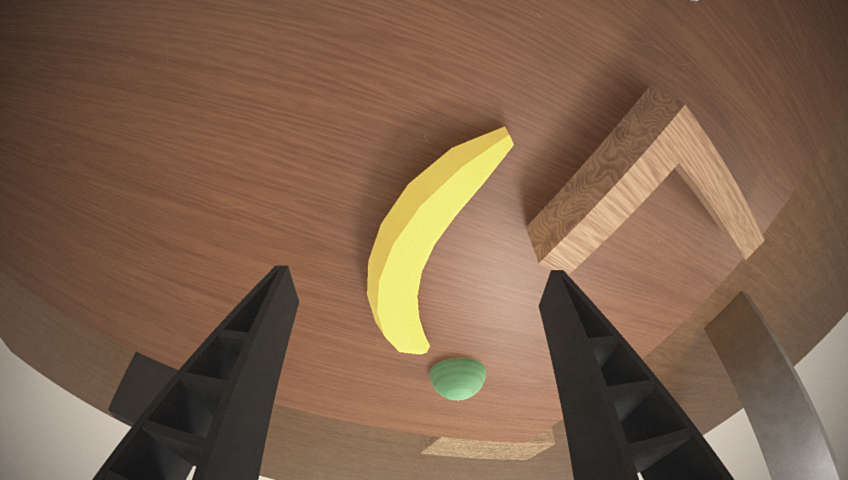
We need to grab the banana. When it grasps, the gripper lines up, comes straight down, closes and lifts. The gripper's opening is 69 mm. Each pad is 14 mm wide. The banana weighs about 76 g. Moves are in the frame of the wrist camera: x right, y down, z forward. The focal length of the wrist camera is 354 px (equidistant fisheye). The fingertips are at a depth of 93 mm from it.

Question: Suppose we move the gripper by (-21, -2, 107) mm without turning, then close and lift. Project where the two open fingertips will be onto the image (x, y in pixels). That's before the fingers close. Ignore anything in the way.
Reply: (325, 257) and (444, 260)

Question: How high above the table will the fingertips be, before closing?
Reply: 7 mm

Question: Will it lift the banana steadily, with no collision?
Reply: Yes.

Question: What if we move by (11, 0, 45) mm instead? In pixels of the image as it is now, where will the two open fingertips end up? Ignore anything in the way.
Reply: (362, 272) and (534, 274)
